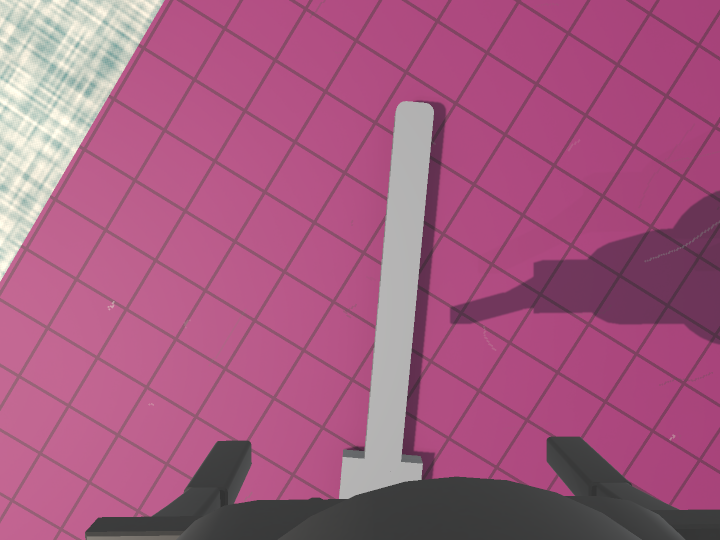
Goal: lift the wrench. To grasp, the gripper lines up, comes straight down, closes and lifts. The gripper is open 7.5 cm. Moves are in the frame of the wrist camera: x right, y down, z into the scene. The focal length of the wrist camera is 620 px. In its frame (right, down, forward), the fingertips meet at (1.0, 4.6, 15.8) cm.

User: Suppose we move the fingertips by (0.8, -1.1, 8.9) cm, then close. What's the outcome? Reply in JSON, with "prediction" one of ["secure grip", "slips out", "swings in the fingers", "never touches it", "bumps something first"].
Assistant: {"prediction": "never touches it"}

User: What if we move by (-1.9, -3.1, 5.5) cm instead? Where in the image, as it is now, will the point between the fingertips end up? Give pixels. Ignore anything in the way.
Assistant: (332, 313)

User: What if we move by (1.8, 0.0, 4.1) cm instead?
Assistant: (446, 414)

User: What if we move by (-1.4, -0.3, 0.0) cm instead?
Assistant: (343, 438)

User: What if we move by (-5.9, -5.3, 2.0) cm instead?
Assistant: (189, 245)
